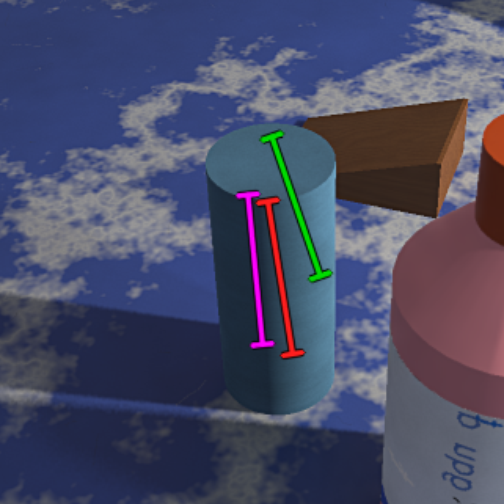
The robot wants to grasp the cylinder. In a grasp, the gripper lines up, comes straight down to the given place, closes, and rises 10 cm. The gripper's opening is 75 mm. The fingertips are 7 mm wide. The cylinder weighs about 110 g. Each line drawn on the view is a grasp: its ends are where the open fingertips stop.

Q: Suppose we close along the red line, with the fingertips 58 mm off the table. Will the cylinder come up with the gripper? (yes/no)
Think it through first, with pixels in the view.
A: Open fingertips: (267, 201) and (292, 354)
Way in: clear.
The fingers overlap it by 38 mm from their tips.
Width at the pads: 41 mm
Once gripped, the pads press on it head-on.
Weight: about 110 g
Center of mass: (275, 275), 1 mm horizontally from the middle of where it's gripped
The pads can hold that.
Answer: yes
